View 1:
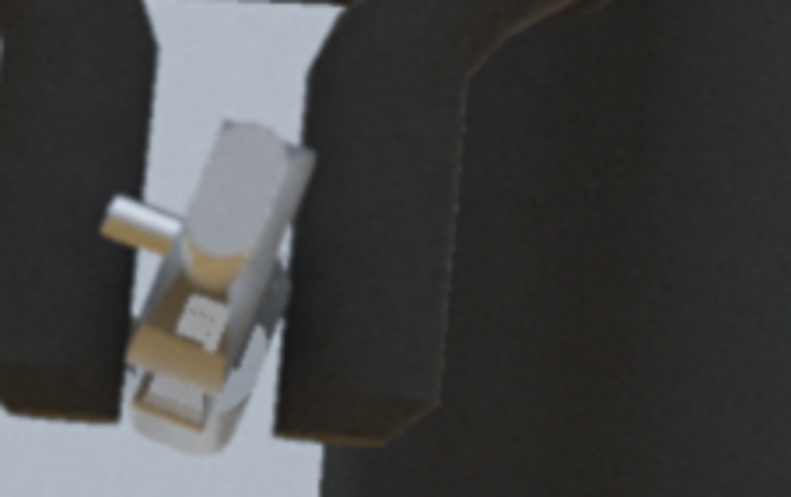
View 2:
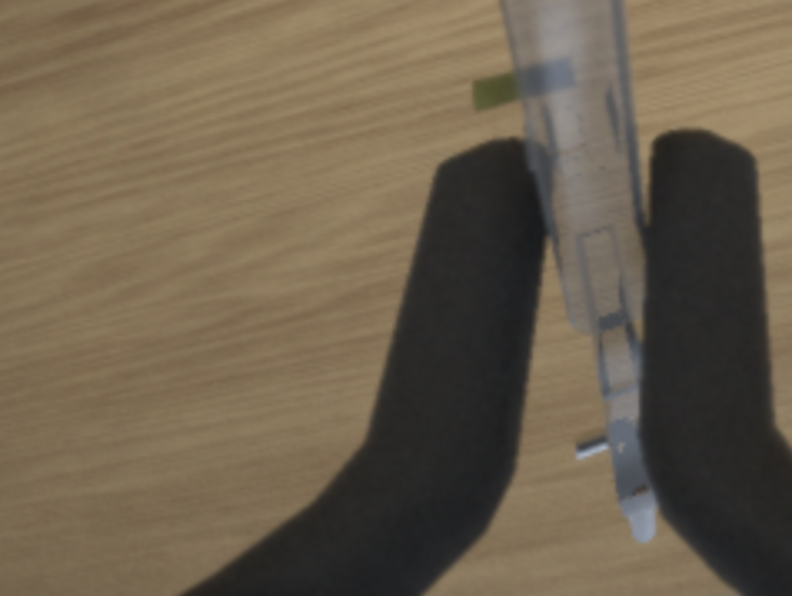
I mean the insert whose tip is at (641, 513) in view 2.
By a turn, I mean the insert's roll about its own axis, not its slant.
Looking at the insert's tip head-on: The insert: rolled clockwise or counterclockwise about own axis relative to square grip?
Clockwise
